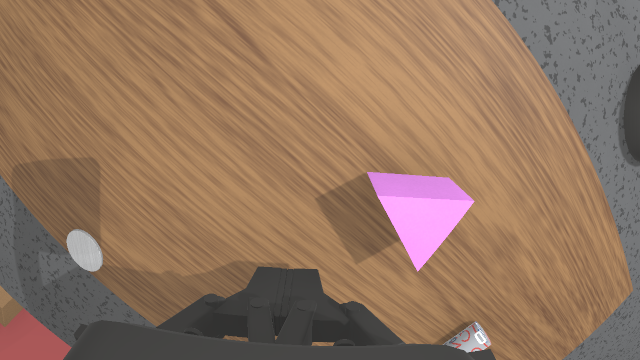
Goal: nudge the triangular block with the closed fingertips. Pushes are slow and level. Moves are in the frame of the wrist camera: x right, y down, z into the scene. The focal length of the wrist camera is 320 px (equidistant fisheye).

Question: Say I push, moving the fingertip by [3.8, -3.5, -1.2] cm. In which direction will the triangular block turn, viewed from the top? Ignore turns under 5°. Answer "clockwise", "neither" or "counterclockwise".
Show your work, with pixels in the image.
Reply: The push goes from [287, 278] to [396, 188].
In the image, it goes mostly right.
The center of mass is at [415, 209]. Projected to the push's height, it's at [417, 213].
The push's line passes above the center of mass.
Pushing right, above the center of mass, turns it clockwise.
Answer: clockwise

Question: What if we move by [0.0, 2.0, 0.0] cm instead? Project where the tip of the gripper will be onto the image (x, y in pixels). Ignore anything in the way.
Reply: [289, 324]

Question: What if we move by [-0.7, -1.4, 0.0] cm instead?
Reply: [269, 243]

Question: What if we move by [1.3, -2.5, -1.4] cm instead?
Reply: [322, 217]
